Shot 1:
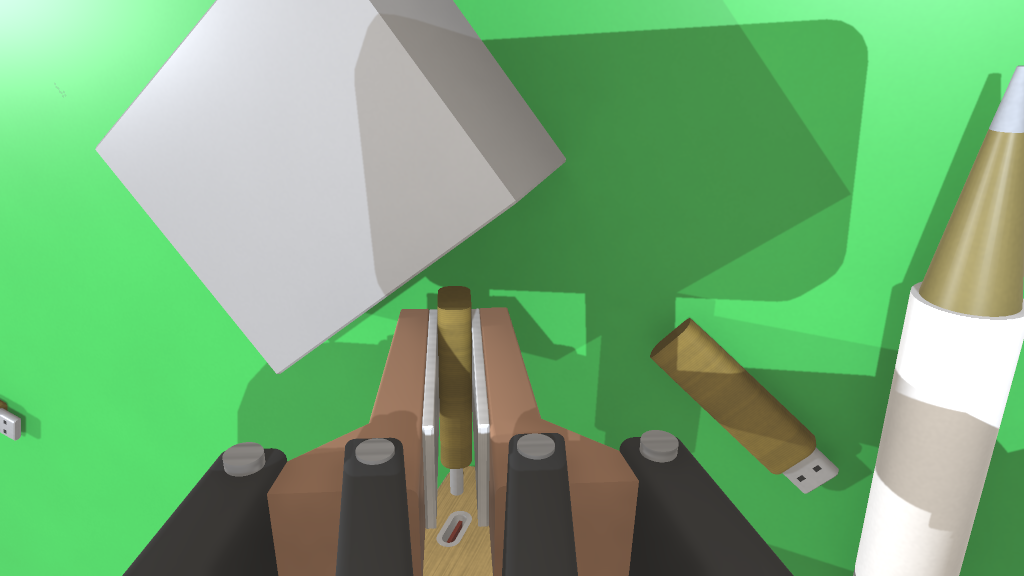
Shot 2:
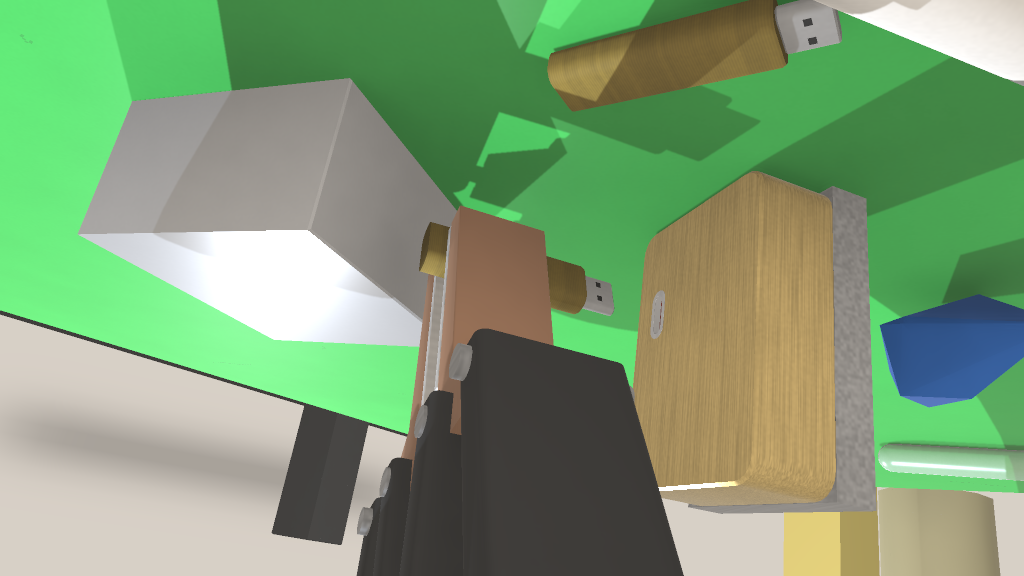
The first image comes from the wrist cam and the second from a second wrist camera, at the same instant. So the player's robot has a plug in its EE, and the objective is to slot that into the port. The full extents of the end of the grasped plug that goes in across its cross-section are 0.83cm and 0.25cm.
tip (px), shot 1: (456, 482)
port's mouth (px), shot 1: (454, 528)
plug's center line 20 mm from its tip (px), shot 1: (455, 394)
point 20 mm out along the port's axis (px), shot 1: (453, 445)
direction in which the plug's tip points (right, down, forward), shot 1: [-0.02, 0.92, 0.39]
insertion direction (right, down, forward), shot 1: [-0.02, 0.92, 0.39]
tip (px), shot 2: (610, 299)
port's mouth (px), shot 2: (657, 314)
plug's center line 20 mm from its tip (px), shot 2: (520, 273)
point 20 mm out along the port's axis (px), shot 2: (571, 289)
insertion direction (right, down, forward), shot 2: [0.92, 0.26, 0.28]
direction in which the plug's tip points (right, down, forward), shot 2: [0.92, 0.26, 0.28]
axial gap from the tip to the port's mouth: 11.5 mm
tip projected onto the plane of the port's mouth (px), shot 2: (659, 313)
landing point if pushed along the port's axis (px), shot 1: (457, 529)
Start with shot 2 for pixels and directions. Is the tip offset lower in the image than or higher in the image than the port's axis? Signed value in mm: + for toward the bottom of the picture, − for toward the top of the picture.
-0.2
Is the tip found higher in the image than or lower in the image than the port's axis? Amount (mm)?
0.2 mm higher
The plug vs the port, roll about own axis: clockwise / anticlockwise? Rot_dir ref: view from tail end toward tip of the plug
anticlockwise
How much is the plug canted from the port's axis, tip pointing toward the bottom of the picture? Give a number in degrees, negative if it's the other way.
0.0
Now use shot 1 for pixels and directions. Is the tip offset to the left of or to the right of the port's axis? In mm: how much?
0.6 mm right
